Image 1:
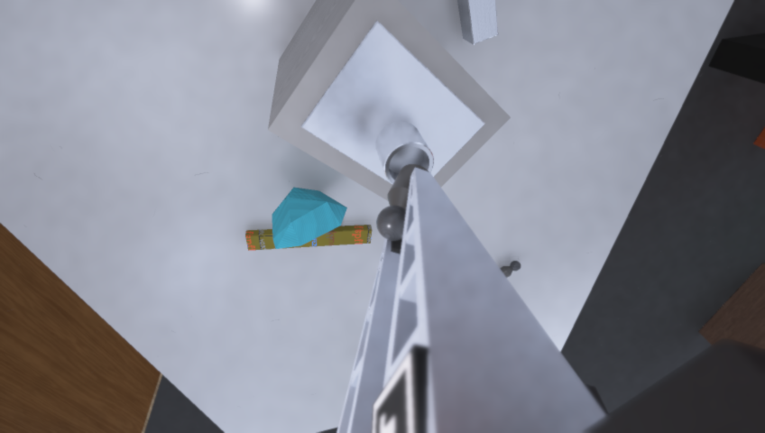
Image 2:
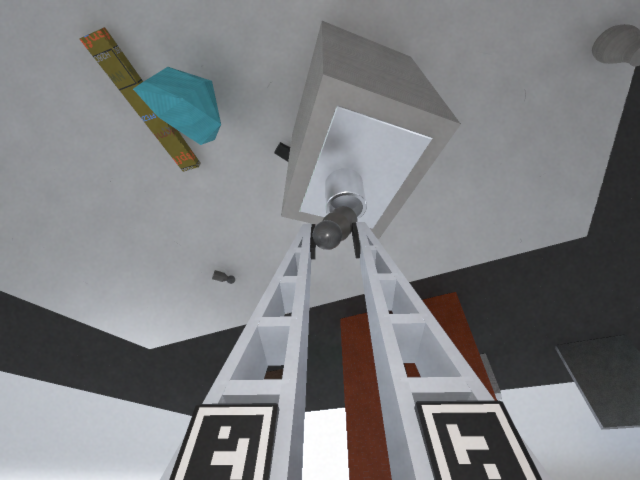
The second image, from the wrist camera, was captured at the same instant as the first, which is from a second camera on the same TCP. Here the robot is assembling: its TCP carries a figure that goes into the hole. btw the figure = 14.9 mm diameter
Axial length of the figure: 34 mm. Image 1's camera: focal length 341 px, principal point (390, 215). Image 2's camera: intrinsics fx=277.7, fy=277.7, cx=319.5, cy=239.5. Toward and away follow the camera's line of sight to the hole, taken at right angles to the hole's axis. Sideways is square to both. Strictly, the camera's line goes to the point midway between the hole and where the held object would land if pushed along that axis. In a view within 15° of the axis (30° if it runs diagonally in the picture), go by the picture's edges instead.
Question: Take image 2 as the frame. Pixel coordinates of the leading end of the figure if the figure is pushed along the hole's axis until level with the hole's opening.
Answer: (343, 211)

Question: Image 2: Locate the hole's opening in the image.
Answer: (346, 208)

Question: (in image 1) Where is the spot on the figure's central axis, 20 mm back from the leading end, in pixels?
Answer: (400, 209)

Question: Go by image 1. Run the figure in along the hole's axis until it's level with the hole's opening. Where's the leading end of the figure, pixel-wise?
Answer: (412, 169)

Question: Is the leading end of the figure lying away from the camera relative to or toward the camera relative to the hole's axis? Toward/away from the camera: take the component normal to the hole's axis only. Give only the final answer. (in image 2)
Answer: away

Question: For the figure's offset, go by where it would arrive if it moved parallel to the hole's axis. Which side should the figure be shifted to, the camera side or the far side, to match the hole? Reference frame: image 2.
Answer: The camera side, 2.1 mm.

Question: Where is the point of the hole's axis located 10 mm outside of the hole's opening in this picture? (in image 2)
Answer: (347, 221)

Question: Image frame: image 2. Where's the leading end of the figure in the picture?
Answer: (344, 219)

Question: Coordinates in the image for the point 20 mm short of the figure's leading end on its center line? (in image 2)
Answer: (332, 230)

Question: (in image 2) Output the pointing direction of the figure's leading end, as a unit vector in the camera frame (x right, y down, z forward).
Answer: [0.35, -0.32, 0.88]

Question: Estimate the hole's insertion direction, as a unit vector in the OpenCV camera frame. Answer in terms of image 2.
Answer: [0.00, -0.74, 0.67]

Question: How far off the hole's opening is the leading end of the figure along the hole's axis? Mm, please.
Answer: 6.3 mm

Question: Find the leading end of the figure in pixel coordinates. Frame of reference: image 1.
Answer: (416, 177)

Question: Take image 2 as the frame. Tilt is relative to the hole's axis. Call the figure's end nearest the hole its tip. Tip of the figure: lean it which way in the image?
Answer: Left

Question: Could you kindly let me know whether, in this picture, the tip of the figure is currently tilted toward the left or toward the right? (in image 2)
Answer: The tip is tilted toward the right.

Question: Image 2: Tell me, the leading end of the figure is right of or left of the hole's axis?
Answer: left

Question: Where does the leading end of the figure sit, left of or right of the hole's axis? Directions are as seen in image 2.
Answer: left

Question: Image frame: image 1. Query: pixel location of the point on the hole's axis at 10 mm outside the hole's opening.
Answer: (415, 178)

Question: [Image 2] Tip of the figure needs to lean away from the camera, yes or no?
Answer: No

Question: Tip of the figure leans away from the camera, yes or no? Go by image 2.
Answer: Yes

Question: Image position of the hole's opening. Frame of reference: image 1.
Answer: (409, 165)

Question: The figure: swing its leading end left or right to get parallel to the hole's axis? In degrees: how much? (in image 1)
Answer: 34° left

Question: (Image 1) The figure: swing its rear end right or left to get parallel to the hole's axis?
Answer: right
